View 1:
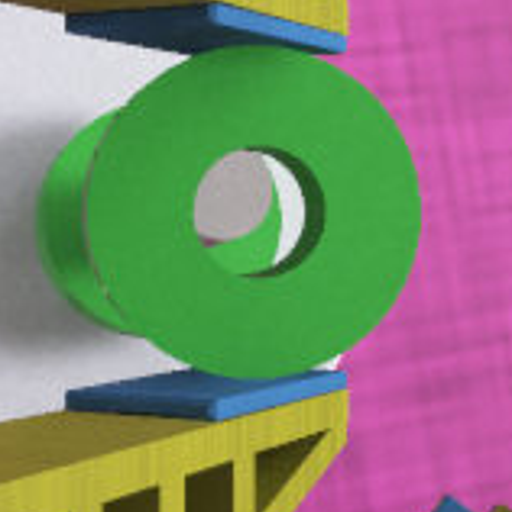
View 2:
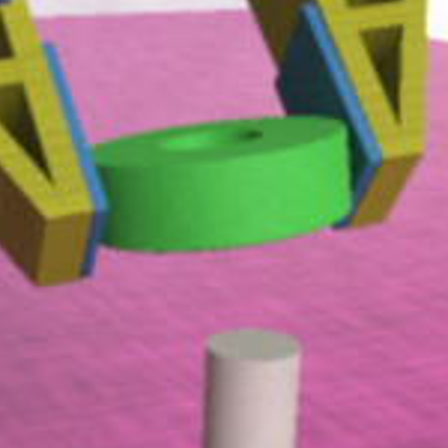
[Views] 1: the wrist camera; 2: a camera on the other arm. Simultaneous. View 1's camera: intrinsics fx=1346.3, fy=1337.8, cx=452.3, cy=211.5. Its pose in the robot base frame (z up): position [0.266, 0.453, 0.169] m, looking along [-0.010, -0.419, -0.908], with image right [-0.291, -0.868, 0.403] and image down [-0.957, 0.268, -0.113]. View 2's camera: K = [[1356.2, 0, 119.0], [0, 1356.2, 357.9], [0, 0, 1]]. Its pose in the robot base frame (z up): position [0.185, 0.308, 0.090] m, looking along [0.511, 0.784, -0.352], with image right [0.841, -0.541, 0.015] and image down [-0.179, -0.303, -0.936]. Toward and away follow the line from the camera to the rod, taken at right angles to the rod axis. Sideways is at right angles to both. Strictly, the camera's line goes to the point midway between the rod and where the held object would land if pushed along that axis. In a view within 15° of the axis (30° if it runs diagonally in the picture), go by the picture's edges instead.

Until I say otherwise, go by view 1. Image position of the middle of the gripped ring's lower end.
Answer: [243, 211]
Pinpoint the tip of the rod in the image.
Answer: [222, 187]
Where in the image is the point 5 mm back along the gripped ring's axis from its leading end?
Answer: [253, 211]
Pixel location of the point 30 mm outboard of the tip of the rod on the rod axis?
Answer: [317, 138]
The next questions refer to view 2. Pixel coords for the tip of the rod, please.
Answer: [253, 344]
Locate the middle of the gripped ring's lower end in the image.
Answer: [218, 221]
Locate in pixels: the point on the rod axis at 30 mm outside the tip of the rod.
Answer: [267, 66]
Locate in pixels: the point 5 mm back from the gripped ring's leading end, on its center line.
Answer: [213, 174]
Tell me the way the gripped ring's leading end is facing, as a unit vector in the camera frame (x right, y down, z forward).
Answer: [0.12, 0.95, 0.29]
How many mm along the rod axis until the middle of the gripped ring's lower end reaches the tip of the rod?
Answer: 13.7 mm
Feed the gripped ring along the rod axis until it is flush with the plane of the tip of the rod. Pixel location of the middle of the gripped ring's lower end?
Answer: [213, 342]
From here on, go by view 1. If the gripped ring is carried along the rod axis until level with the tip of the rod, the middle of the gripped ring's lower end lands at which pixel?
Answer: [206, 227]
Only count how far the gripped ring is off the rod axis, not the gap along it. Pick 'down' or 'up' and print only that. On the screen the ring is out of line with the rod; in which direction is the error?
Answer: down
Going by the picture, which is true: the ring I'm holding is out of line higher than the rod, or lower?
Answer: lower
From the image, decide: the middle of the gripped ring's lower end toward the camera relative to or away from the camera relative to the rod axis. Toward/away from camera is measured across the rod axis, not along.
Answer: Toward
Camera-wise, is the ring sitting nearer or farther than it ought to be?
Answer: nearer
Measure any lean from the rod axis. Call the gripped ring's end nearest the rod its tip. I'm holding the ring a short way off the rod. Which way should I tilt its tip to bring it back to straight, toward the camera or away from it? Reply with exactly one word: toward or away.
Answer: toward
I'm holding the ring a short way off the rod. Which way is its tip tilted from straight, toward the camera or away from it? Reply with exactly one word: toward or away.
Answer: away
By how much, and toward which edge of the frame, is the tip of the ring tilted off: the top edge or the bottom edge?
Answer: 3° toward the top edge
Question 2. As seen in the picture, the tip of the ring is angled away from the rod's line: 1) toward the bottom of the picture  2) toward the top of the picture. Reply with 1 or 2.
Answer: 2
